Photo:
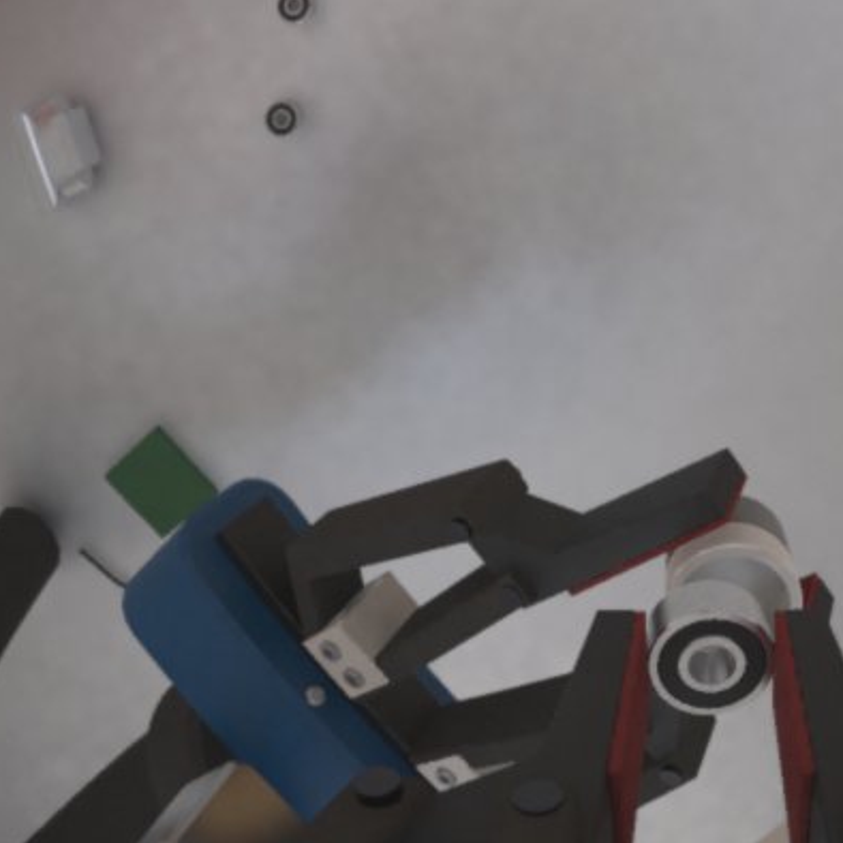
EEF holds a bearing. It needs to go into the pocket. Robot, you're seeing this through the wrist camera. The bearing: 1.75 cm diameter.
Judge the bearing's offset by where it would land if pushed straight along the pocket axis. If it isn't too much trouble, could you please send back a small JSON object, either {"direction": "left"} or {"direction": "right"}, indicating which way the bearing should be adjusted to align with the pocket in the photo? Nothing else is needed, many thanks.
{"direction": "right"}

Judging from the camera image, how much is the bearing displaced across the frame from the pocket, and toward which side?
4.2 mm toward the left

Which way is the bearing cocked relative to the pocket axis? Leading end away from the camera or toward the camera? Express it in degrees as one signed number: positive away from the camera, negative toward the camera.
-2.7

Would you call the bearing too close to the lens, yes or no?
Yes

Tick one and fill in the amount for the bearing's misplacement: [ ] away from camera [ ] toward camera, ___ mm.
Toward camera, 2.2 mm
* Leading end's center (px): (706, 633)
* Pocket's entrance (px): (733, 608)
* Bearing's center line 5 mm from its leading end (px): (709, 651)
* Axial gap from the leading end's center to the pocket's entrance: 1.11 cm
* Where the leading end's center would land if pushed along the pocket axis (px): (705, 598)
